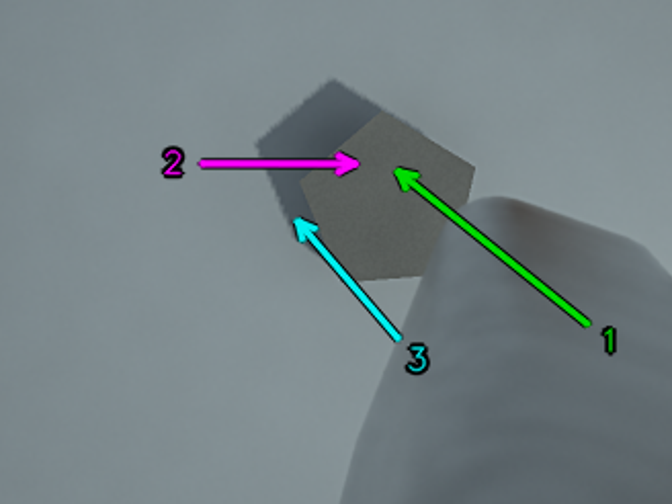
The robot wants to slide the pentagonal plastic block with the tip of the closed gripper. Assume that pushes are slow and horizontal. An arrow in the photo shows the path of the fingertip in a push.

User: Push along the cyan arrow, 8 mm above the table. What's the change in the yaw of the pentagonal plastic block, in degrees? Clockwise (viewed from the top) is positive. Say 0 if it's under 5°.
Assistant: 44
